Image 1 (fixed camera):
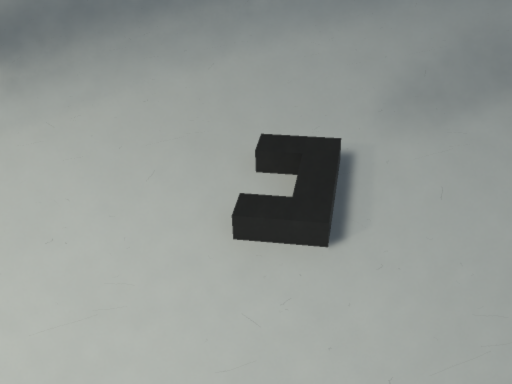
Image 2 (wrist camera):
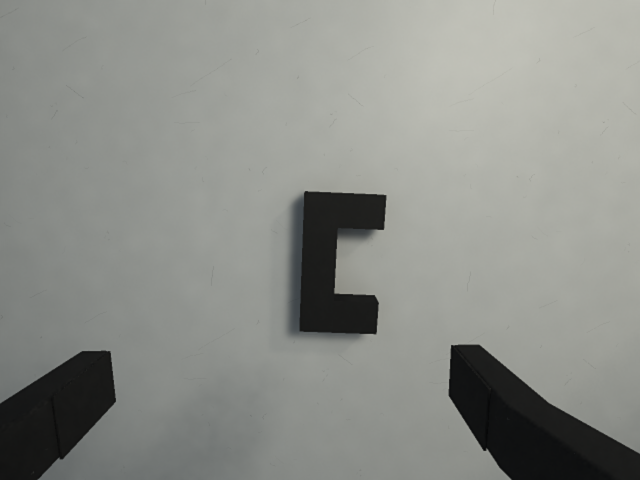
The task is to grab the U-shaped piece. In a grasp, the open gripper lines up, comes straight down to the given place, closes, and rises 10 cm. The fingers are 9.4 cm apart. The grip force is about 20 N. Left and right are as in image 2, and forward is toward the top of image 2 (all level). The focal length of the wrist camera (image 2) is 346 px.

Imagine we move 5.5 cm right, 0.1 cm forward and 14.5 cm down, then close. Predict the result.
A finger hits the U-shaped piece on the way in.

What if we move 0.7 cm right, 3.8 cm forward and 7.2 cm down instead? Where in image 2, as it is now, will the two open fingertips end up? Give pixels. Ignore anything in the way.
(209, 216) and (409, 213)

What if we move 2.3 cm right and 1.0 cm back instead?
(198, 407) and (527, 401)

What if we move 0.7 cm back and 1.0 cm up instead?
(94, 423) and (462, 416)

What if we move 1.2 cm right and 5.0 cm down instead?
(211, 311) and (433, 308)

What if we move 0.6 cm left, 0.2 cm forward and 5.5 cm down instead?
(173, 302) and (389, 299)

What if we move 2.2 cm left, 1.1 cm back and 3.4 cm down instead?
(109, 355) and (356, 351)

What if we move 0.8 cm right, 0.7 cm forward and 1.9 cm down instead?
(169, 325) and (451, 320)

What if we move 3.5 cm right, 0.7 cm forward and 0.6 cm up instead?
(232, 363) and (592, 357)
